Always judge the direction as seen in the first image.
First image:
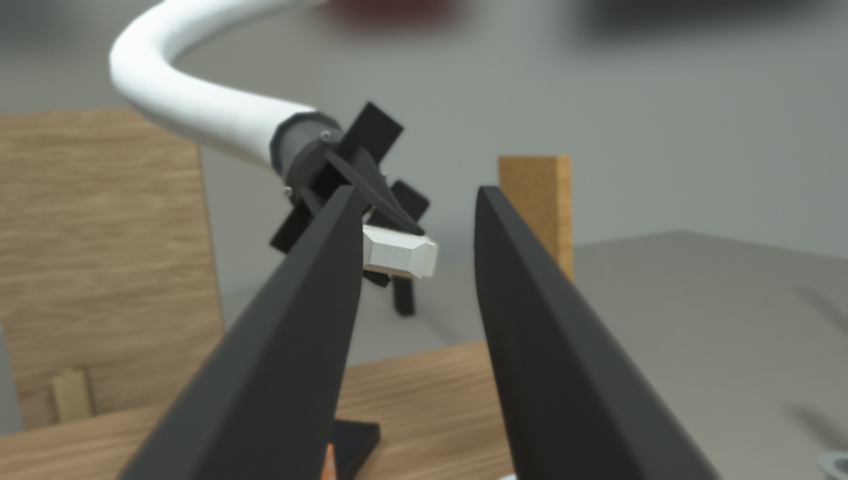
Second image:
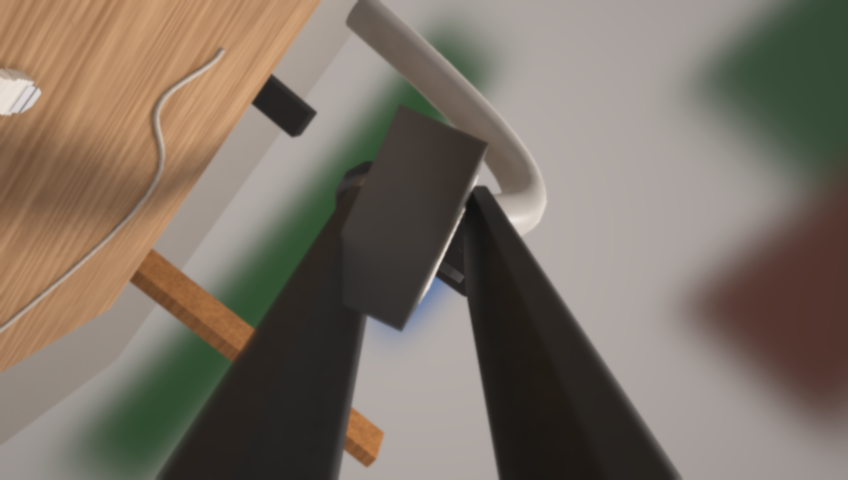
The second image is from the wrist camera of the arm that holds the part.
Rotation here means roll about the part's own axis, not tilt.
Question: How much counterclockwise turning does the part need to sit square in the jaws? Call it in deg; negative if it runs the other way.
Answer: -24.8
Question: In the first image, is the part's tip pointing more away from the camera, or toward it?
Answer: Toward
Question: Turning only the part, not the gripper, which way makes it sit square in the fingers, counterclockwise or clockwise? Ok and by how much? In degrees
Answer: Clockwise, 24.8°
